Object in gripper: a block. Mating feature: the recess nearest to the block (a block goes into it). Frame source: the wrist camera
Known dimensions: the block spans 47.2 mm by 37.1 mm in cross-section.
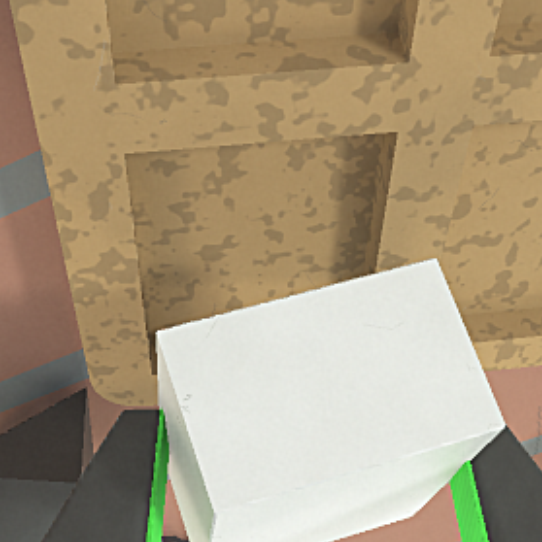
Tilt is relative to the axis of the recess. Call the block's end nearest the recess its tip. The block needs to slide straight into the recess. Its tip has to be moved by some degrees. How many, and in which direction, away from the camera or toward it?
19.0 degrees, away from the camera.
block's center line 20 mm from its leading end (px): (323, 489)

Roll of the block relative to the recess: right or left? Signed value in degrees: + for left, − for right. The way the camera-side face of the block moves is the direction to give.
-0.2

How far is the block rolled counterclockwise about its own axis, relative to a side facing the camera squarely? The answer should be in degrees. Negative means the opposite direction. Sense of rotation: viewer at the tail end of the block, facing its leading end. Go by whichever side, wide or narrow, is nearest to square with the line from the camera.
-13.2
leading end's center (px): (278, 364)
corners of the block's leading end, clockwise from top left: (155, 330), (435, 256), (364, 387), (159, 446)
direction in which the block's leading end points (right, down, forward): [-0.31, -0.92, 0.25]
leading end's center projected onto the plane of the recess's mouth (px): (260, 267)
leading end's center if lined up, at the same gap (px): (278, 364)

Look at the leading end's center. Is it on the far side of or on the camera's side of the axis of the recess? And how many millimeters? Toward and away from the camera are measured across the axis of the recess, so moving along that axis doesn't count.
0 mm
